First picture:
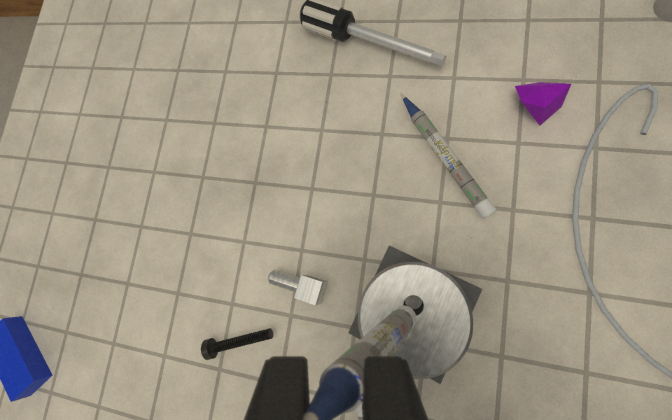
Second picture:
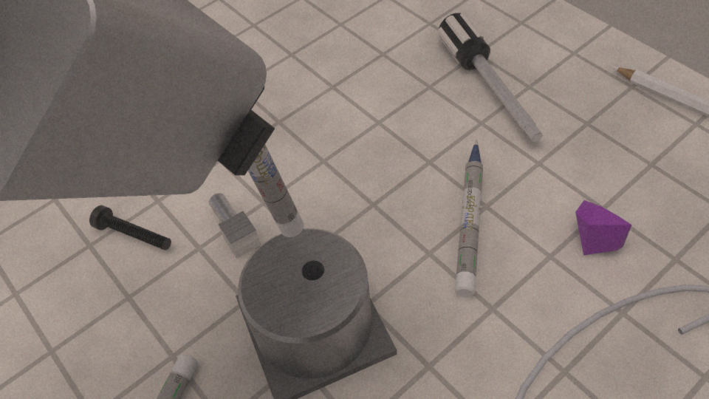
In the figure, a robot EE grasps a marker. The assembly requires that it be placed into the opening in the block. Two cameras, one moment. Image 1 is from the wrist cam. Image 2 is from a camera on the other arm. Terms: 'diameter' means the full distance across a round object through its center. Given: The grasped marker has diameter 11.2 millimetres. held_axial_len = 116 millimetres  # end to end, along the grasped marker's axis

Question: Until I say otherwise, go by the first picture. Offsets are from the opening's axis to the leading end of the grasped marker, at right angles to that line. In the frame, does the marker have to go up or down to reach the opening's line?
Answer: It has to go up in the frame.

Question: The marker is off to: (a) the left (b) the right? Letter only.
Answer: a

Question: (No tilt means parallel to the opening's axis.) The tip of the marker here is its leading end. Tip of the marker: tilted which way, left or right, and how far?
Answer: 8° to the right

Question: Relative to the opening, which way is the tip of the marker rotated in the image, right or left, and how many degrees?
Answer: Right, 8 degrees

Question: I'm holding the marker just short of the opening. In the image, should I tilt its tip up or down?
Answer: Down

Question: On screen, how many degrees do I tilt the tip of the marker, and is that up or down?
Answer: 4°, down

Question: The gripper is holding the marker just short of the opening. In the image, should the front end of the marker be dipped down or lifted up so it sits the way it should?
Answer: down
